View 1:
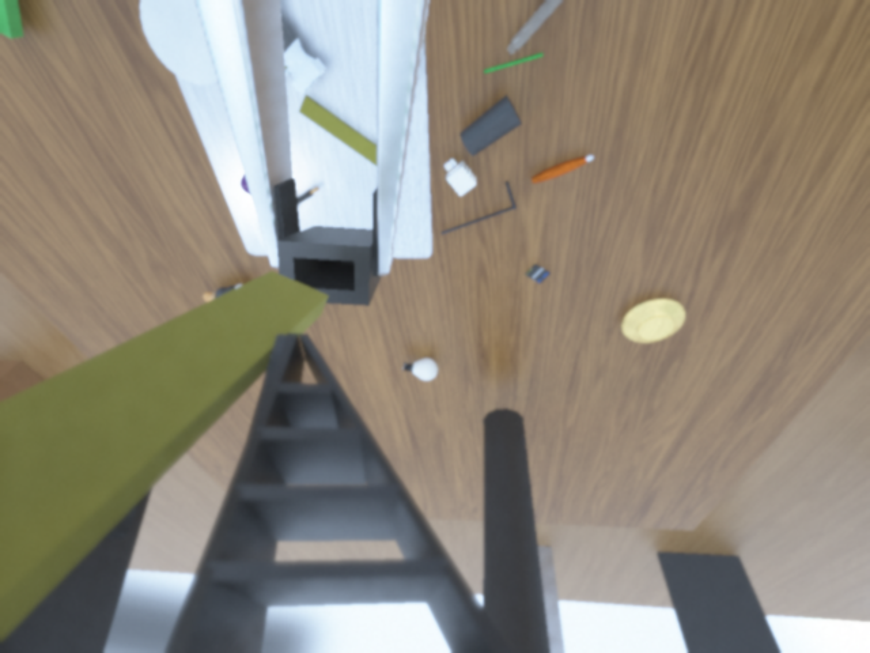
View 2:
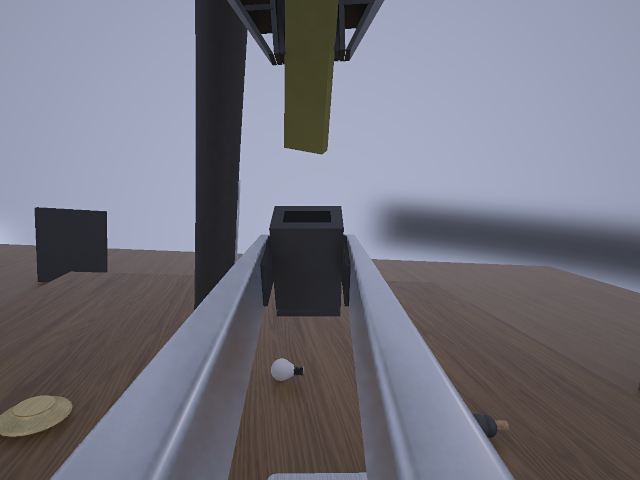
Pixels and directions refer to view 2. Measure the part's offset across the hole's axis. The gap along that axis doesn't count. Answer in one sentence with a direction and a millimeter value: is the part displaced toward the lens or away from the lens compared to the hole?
It is displaced 1.7 mm toward the lens.

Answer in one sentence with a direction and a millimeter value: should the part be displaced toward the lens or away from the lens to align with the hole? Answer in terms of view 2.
It should be displaced 1.7 mm away from the lens.

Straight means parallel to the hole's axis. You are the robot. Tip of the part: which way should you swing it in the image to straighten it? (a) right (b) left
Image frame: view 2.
a
